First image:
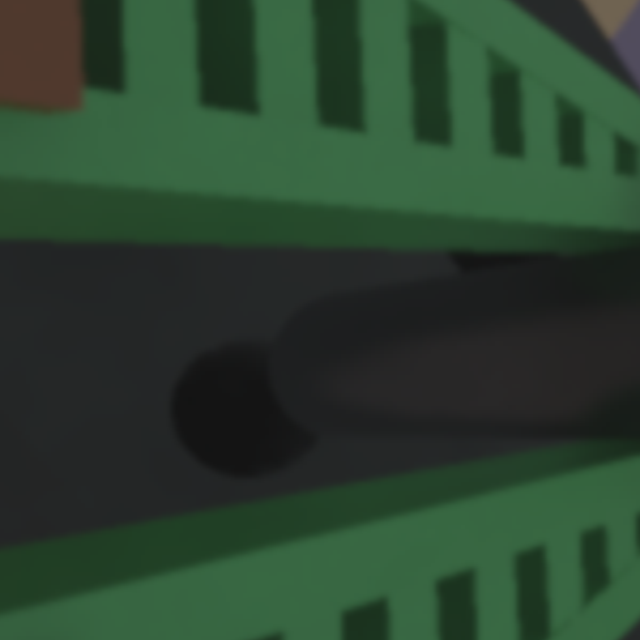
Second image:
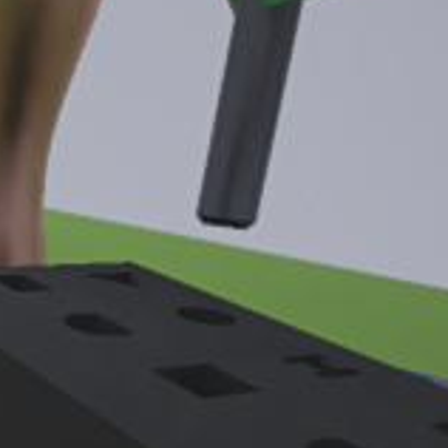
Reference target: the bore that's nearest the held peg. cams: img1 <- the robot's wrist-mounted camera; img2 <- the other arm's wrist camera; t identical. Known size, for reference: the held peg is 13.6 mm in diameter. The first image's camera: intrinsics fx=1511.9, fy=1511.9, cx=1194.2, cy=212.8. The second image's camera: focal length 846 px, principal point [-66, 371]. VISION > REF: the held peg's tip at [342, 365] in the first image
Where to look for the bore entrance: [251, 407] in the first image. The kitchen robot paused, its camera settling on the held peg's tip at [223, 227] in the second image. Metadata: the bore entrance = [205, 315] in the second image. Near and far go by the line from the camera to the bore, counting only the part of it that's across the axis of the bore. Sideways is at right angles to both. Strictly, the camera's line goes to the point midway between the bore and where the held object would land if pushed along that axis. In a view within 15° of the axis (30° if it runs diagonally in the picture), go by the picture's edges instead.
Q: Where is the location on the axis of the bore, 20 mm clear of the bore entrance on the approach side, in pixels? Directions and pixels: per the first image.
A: [336, 370]
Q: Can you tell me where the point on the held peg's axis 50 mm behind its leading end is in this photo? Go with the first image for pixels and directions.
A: [617, 343]
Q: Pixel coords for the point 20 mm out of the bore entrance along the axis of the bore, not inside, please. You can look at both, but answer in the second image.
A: [222, 232]
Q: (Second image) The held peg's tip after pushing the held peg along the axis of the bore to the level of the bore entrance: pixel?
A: [205, 316]
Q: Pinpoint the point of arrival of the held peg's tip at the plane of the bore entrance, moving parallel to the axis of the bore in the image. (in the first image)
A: [251, 405]
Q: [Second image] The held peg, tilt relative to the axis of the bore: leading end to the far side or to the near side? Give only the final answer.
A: near side
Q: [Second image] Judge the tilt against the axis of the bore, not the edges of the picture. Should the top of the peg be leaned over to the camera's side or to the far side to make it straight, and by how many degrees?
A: To the camera's side, 9.3 degrees.
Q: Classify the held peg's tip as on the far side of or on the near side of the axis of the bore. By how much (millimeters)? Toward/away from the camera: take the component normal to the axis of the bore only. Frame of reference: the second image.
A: near side, 0.2 mm
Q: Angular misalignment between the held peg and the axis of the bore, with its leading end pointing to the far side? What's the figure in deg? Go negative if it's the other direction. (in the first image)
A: 5.6
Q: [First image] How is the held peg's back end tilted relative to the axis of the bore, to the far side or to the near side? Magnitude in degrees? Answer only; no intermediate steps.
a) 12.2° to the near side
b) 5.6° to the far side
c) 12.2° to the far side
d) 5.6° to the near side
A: d
